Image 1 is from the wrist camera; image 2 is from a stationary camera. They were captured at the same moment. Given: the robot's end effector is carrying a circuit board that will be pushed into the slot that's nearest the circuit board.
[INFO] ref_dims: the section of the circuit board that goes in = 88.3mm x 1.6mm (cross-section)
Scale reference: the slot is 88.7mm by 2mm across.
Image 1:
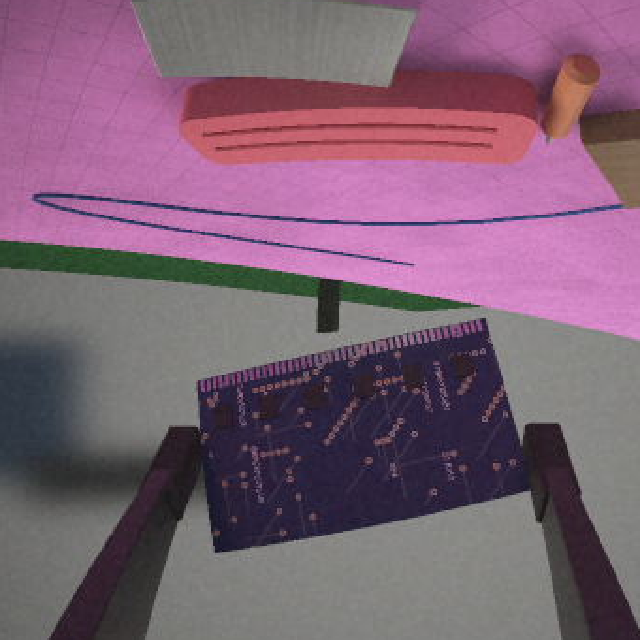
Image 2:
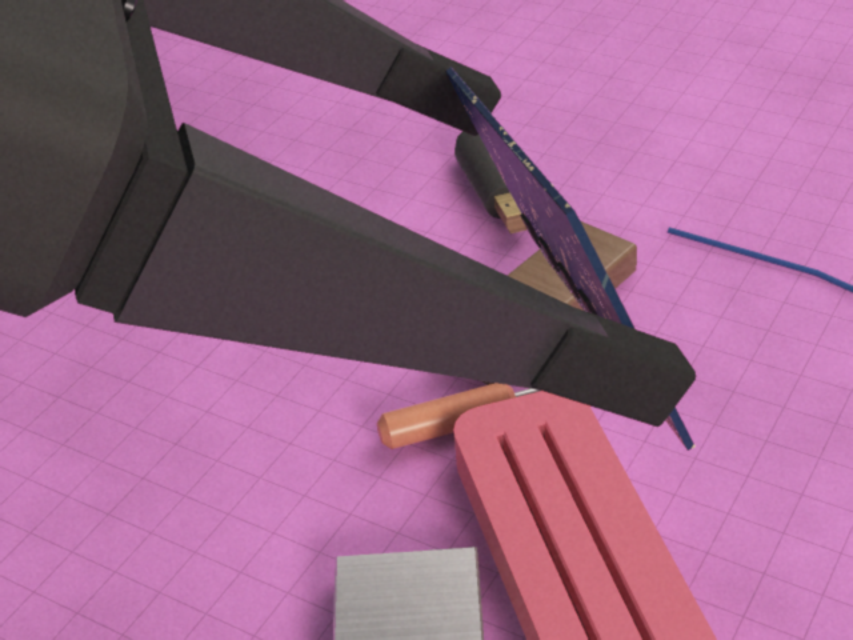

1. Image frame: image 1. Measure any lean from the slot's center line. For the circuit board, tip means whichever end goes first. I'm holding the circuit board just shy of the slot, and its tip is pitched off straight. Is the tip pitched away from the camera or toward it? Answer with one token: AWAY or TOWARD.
AWAY
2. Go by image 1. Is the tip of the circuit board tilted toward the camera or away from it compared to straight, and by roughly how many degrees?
Away from the camera, 22.9°
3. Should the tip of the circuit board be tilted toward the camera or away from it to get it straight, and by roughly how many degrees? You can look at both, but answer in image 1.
Toward the camera, 22.9°
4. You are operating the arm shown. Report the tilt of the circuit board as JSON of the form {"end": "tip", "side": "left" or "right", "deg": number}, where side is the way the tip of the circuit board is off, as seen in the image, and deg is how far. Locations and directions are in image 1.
{"end": "tip", "side": "left", "deg": 10.2}
